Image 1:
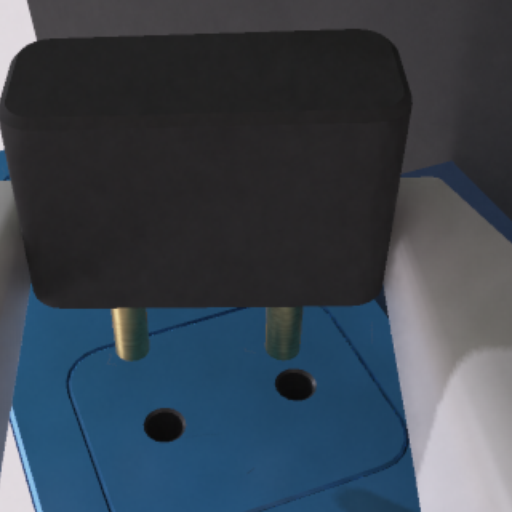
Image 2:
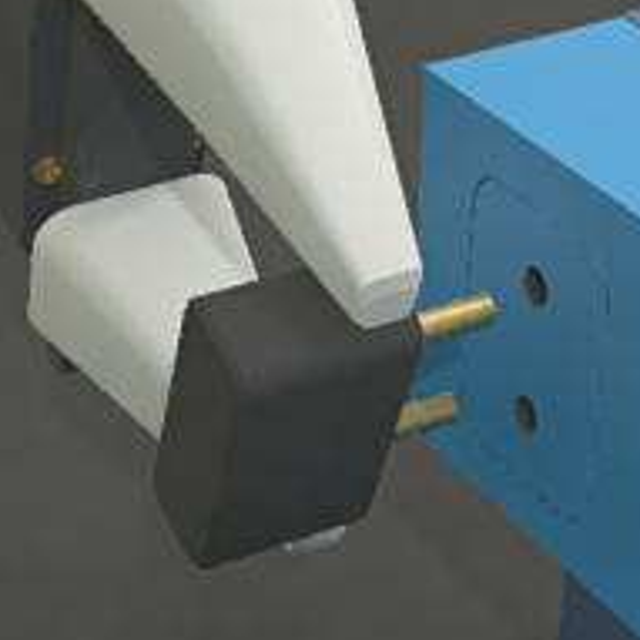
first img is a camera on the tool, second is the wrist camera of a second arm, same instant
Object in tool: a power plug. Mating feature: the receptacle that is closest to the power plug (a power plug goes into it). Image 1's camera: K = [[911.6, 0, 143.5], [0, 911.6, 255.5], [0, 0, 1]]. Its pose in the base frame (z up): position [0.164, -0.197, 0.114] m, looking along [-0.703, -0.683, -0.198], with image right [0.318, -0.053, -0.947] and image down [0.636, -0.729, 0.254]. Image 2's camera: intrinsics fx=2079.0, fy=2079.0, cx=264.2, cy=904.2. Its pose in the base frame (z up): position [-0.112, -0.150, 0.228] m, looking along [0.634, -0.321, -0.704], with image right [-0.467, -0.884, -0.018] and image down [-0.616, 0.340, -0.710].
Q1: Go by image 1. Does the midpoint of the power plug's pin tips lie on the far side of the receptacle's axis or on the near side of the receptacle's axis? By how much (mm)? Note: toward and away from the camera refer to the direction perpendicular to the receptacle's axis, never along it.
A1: 0 mm
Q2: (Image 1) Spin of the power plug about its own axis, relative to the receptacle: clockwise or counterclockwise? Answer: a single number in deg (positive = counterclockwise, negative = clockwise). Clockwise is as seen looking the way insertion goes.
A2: -21.2
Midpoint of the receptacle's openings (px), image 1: [231, 404]
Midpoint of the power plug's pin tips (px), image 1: [207, 350]
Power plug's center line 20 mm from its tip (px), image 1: [204, 233]
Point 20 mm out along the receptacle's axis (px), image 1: [233, 301]
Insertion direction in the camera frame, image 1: [0.05, 0.73, 0.68]
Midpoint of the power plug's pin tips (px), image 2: [470, 359]
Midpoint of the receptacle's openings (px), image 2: [530, 352]
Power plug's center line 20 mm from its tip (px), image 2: [338, 399]
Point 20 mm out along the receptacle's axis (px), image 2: [401, 391]
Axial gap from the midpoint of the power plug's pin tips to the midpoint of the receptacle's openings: 10 mm
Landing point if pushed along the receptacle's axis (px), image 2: [538, 339]
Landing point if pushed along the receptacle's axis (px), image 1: [207, 401]
